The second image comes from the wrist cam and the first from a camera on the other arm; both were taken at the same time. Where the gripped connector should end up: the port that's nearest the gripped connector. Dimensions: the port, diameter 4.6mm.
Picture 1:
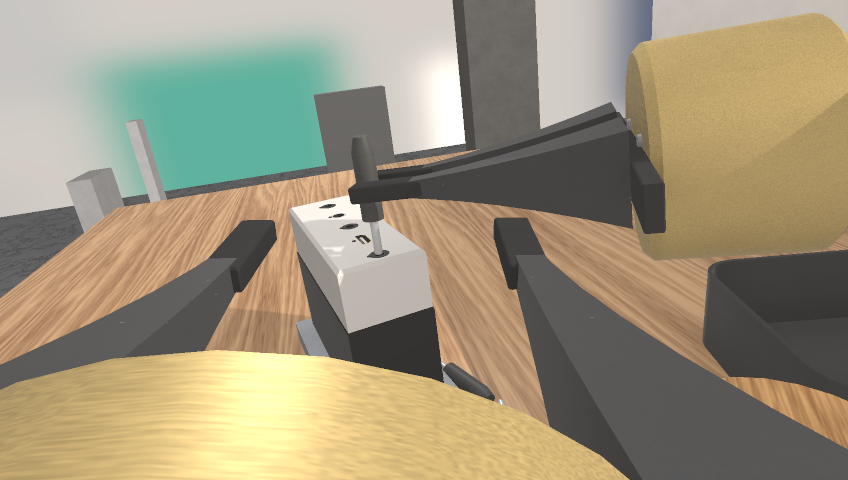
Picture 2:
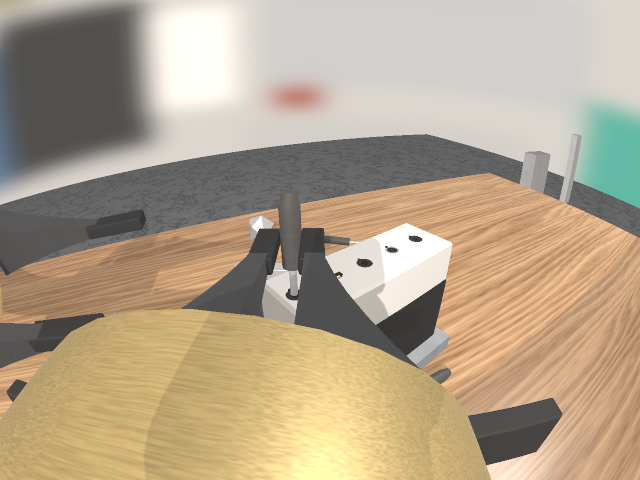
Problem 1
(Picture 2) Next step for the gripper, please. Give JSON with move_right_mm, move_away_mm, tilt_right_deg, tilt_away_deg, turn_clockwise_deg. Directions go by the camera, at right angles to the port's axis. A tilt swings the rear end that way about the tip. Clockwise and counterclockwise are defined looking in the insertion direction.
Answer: {"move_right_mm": 0.3, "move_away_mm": 0.0, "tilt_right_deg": 0, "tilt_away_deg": 0, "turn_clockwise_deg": 0}
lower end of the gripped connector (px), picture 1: [378, 253]
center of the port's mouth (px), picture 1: [379, 254]
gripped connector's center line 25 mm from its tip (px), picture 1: [371, 204]
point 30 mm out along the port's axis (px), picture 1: [369, 194]
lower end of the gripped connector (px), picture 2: [294, 294]
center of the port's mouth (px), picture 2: [295, 294]
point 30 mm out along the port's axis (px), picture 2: [292, 244]
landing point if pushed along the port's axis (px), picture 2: [294, 294]
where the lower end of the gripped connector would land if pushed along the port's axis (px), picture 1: [379, 254]
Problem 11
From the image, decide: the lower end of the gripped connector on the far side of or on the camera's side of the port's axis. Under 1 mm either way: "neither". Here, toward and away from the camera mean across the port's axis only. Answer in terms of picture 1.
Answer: neither
